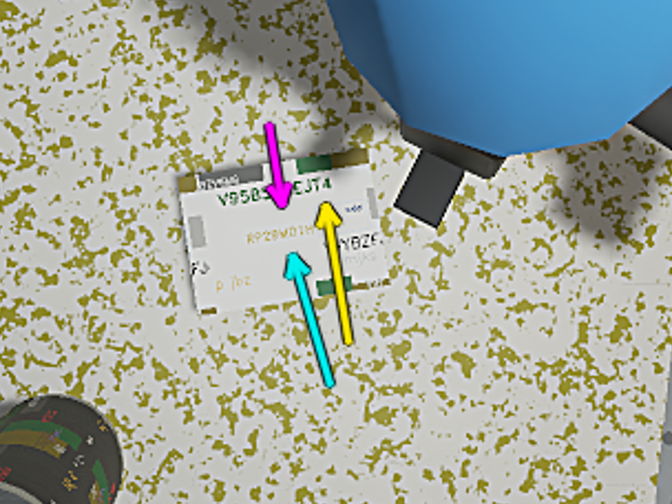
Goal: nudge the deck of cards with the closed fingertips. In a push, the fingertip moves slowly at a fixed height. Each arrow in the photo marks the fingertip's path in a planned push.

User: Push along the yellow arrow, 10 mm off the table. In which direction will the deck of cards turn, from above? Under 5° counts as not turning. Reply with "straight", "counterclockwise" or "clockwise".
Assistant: counterclockwise

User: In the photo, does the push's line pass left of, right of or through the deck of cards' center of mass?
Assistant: Right of it

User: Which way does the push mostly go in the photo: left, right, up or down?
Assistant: up
